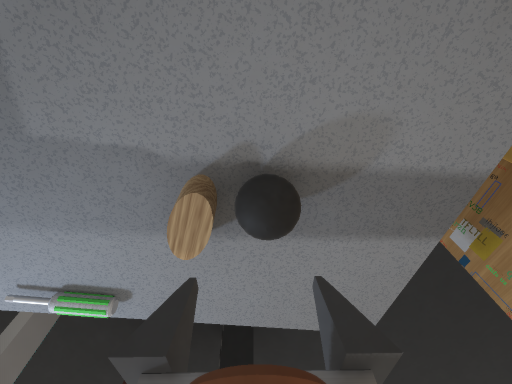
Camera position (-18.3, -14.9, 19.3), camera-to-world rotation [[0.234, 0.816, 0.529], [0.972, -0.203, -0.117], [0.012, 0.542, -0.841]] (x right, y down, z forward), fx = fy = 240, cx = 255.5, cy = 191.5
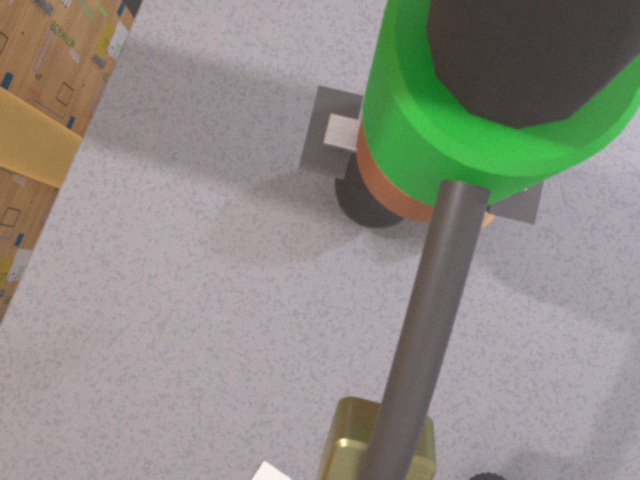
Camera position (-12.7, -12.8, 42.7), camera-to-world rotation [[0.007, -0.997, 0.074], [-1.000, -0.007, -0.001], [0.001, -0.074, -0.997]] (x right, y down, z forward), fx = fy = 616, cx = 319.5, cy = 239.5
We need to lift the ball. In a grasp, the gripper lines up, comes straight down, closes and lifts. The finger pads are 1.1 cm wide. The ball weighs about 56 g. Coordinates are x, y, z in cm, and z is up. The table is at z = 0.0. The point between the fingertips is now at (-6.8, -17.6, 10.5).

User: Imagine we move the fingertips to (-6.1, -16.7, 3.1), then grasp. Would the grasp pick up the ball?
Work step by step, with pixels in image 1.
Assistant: Open fingertips: (226, 211) and (305, 210)
Their height above the table: 3.1 cm
Way in: clear.
The fingers overlap it by 2.5 cm from their tips.
Width at the pads: 5.5 cm
Once gripped, the pads press on it about 10° from head-on.
Weight: about 56 g
Center of mass: (267, 206), 0.1 cm horizontally from the middle of where it's gripped
The pads can hold that.
Answer: Yes.

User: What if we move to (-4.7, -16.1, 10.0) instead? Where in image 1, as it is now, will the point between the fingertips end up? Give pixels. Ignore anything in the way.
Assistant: (286, 292)

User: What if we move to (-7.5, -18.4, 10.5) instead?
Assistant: (237, 275)
